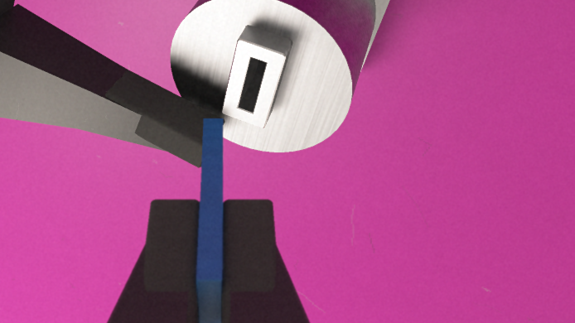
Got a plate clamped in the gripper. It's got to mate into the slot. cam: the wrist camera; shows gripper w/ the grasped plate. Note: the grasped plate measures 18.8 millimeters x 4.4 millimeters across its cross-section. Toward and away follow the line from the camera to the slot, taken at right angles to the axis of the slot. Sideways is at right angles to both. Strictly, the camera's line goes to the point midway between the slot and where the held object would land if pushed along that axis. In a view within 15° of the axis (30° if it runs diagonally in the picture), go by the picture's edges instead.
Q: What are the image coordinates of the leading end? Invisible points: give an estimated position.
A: (213, 148)

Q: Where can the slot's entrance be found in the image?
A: (251, 86)

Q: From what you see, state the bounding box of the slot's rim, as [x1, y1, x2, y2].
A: [237, 57, 266, 113]

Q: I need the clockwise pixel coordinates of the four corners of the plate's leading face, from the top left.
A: (203, 117), (223, 117), (223, 177), (205, 177)

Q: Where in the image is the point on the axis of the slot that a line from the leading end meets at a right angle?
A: (208, 168)

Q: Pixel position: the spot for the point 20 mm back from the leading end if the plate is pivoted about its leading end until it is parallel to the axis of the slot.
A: (181, 209)

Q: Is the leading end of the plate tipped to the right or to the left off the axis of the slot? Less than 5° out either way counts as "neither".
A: Left

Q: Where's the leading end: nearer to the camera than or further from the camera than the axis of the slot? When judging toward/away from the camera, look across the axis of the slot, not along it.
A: Nearer

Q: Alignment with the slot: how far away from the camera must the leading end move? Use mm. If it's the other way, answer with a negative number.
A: +7

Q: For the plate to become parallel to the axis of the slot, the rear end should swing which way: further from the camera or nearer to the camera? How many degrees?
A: 8° further

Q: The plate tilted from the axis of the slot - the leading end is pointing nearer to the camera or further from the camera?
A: Further

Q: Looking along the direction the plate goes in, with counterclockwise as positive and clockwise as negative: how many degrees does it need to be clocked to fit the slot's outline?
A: -11°

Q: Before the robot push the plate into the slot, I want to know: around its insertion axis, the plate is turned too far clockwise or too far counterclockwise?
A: Too far counterclockwise

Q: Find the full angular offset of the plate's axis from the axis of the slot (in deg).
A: 19
